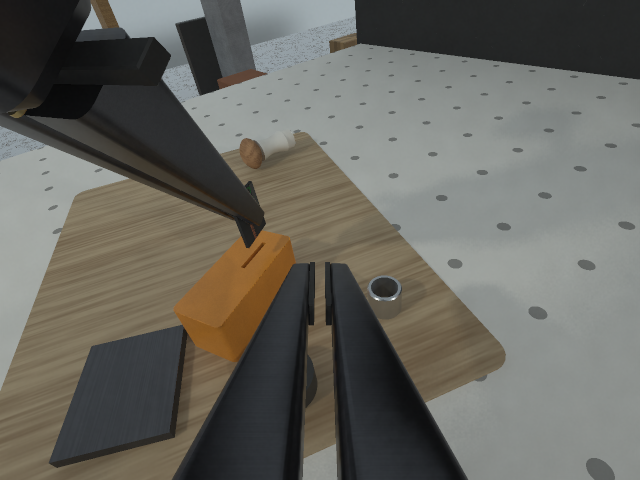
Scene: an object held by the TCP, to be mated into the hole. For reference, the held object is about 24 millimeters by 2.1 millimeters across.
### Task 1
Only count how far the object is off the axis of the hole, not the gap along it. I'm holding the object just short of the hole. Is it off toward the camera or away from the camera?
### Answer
It's off away from the camera.
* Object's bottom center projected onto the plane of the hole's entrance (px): (261, 250)
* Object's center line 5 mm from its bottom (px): (254, 229)
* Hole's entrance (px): (253, 254)
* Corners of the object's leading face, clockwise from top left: (263, 223), (266, 224), (249, 248), (246, 248)
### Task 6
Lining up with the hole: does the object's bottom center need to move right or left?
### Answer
Left
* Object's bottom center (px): (256, 235)
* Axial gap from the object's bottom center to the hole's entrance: 12.5 mm
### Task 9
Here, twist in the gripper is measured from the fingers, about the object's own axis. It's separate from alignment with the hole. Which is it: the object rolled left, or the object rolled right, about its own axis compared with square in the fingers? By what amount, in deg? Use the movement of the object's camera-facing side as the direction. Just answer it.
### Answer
Right, 8°
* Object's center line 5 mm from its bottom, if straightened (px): (254, 229)
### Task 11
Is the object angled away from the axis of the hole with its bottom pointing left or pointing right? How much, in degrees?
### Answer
Right, 2°
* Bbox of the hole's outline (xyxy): [240, 242, 266, 268]
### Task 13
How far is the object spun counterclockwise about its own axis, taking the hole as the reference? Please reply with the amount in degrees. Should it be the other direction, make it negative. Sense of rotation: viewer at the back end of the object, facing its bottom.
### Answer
8
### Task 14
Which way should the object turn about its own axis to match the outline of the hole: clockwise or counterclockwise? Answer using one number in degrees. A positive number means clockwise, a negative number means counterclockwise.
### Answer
8
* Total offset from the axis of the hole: 5.6 mm
